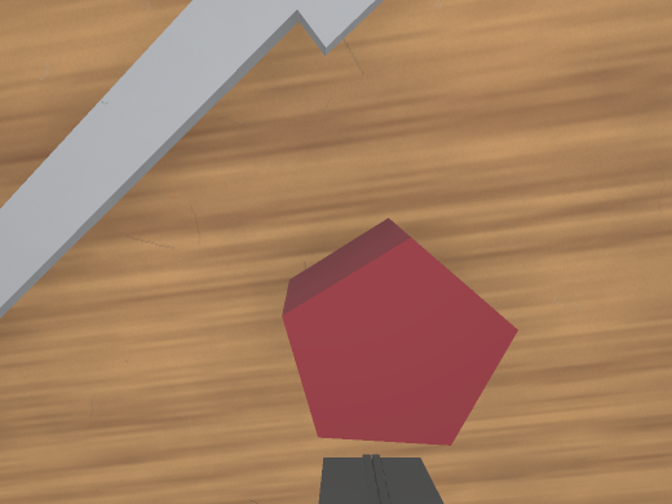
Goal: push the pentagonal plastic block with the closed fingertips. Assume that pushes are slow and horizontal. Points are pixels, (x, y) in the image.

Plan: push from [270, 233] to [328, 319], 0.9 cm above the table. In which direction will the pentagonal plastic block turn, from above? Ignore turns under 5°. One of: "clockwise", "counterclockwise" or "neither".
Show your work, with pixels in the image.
In the image, it goes mostly down.
The center of mass is at [385, 332]. Projected to the push's height, it's at [380, 321].
The push's line passes left of the center of mass.
Pushing down, left of the center of mass, turns it counterclockwise.
Answer: counterclockwise
